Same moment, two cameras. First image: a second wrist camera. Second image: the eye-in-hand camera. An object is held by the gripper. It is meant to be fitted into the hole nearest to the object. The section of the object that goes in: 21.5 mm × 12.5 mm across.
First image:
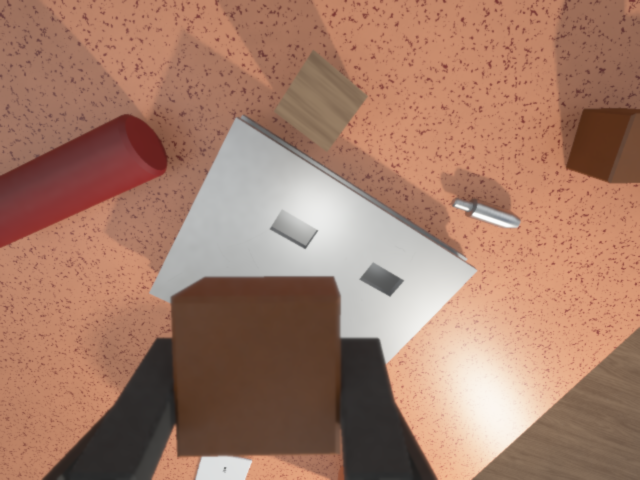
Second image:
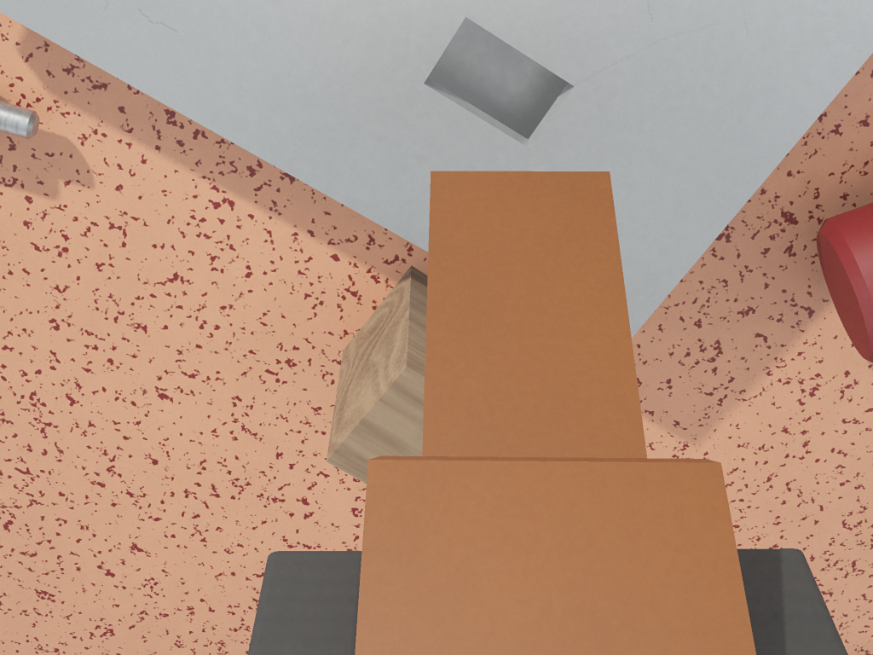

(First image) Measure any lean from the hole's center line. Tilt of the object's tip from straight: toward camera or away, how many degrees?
Away, 21°
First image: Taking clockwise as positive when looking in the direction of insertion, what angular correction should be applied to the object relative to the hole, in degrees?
32°
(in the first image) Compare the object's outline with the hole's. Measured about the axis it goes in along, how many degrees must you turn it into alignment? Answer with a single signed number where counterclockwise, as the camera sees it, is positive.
-32 degrees
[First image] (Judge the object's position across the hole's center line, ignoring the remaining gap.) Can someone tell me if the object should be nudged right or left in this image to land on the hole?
It should be nudged left.
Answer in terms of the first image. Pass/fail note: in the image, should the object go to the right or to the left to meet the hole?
To the left
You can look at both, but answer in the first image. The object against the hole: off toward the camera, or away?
away
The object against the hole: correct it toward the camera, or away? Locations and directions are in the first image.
toward the camera
